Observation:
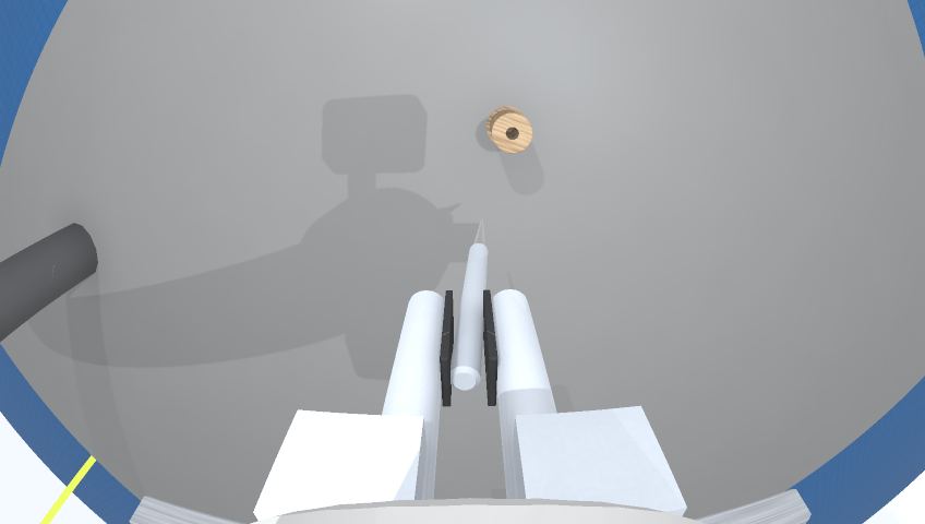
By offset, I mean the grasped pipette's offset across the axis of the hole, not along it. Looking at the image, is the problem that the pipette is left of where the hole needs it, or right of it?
It's left of it.
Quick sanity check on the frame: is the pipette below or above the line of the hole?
Below
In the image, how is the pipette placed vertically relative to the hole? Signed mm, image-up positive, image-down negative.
-38 mm
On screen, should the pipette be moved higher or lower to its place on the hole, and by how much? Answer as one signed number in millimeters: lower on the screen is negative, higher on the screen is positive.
+38 mm
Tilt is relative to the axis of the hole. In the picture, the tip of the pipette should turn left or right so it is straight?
left
